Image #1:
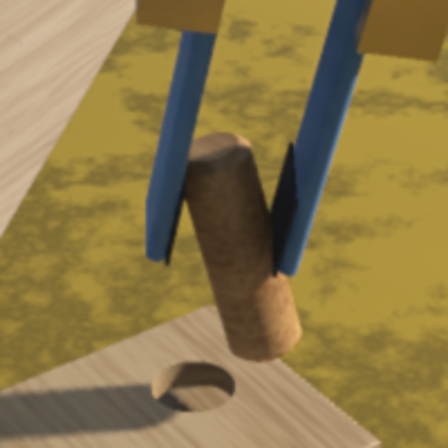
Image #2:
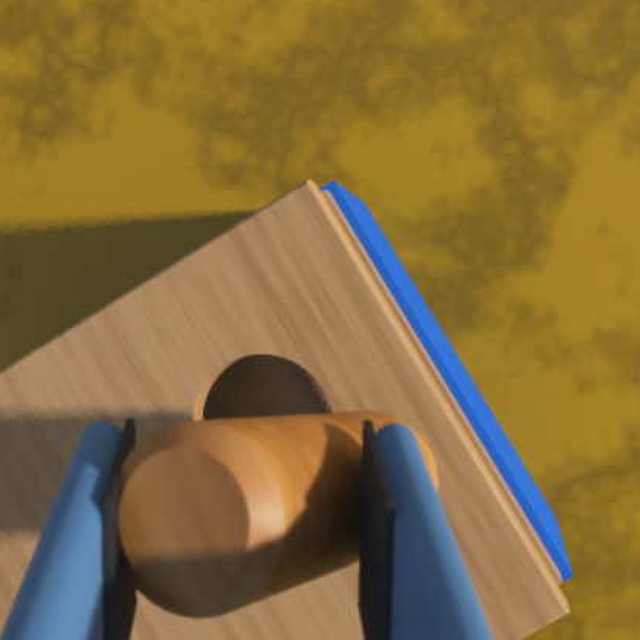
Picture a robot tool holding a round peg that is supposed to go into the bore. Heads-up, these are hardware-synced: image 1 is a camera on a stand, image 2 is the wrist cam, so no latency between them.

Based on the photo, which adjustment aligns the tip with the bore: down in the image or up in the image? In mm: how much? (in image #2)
4.3 mm up

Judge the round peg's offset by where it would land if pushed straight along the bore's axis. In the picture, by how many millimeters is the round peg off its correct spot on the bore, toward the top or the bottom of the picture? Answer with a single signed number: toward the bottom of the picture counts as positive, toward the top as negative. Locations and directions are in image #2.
+4.3 mm

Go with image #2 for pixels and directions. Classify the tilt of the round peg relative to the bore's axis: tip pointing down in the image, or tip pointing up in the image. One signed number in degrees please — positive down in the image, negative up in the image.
4

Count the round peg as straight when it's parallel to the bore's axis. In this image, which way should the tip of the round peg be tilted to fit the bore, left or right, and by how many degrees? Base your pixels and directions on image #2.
Left, 13 degrees

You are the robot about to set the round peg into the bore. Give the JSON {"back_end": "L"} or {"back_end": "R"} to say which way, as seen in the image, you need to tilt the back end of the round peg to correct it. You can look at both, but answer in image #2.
{"back_end": "R"}

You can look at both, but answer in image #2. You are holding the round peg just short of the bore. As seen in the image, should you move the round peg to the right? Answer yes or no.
No

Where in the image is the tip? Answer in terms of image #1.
[267, 346]

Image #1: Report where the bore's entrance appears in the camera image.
[193, 386]

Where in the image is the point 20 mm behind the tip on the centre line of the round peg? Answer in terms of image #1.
[244, 265]

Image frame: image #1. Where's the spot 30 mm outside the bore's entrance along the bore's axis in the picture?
[190, 269]

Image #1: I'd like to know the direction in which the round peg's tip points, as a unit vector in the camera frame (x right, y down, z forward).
[0.26, 0.83, 0.50]

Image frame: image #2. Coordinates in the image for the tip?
[376, 479]

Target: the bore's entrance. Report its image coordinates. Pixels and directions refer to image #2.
[261, 426]

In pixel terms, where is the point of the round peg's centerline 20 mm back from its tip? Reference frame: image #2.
[311, 493]

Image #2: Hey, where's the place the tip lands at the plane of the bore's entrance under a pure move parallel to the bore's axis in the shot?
[385, 464]

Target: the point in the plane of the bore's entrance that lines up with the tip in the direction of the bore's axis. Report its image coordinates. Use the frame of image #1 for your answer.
[267, 395]
